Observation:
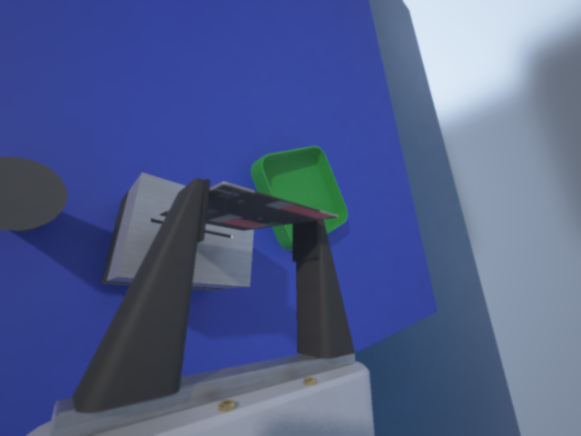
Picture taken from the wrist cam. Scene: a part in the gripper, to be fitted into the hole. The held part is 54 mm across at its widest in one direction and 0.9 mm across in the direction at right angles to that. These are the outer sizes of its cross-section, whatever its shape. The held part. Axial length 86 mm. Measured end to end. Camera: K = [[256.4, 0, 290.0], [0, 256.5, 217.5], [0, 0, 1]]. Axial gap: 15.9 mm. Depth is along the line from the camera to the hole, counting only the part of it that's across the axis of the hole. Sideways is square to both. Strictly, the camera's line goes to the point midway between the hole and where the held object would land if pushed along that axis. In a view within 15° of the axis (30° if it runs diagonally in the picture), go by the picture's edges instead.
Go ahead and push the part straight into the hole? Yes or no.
No. Tilt the part's tail end 5° up in the image and 7° away from the camera, pivoting on its tip. Then push it straight in.
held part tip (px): (205, 223)
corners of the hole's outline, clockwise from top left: (151, 218), (231, 235), (231, 238), (151, 221)
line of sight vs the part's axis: 21°
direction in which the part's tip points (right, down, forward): [-0.63, 0.11, 0.77]
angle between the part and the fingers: 83°
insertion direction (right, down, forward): [-0.66, 0.23, 0.71]
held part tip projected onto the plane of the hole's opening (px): (195, 228)
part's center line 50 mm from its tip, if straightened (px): (249, 201)
